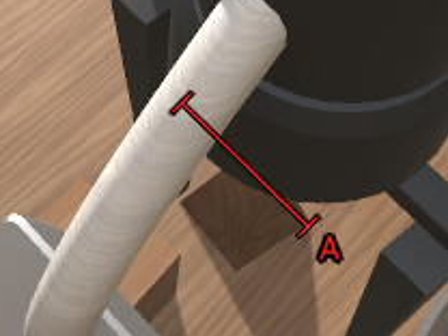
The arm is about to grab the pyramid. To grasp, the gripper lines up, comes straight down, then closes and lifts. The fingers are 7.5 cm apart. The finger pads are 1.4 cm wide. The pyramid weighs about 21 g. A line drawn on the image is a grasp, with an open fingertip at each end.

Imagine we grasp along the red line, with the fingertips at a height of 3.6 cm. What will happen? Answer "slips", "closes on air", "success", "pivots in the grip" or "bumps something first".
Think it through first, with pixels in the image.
Open fingertips: (181, 102) and (308, 226)
Way in: clear.
The fingers overlap it by 1.9 cm from their tips.
Width at the pads: 1.7 cm
Once gripped, the pads press on it about 15° from head-on.
Weight: about 21 g
Center of mass: (247, 195), 0.0 cm horizontally from the middle of where it's gripped
The pads can hold that.
Answer: success
